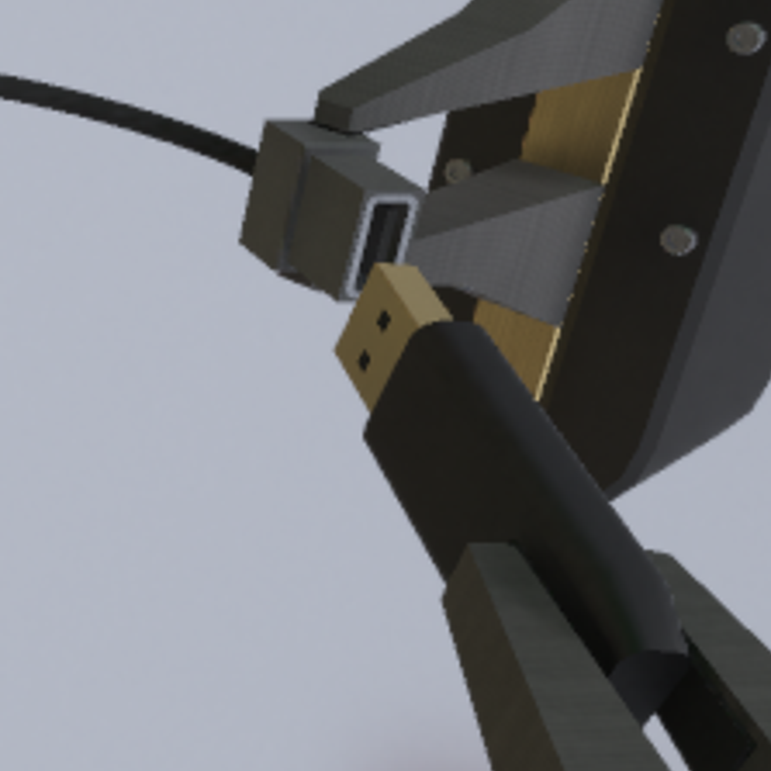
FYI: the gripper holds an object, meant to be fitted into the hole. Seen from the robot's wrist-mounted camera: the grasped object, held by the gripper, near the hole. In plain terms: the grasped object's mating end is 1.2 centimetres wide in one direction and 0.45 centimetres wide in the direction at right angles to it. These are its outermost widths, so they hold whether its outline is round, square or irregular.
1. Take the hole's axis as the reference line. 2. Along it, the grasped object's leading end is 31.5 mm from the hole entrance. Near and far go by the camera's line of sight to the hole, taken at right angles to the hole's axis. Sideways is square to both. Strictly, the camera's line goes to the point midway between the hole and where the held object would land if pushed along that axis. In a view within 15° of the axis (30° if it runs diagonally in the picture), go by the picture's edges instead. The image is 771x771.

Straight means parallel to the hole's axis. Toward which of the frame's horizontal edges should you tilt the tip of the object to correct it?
Toward the bottom edge
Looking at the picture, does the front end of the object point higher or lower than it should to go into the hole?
higher
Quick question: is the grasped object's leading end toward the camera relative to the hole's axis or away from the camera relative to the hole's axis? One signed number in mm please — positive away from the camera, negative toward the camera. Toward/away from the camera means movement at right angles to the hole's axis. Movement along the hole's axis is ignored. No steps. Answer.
-21
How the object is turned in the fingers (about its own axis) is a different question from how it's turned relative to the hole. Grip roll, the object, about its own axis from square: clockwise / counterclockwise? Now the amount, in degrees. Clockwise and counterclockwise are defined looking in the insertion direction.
clockwise, 3°
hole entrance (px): (381, 247)
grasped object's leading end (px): (373, 308)
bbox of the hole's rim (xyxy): [352, 202, 410, 291]
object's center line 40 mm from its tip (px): (561, 604)
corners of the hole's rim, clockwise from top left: (374, 202), (410, 202), (387, 291), (352, 291)
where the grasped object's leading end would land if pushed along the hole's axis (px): (234, 200)
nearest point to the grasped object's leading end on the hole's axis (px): (542, 361)
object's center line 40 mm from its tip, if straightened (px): (646, 520)
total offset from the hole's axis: 22 mm
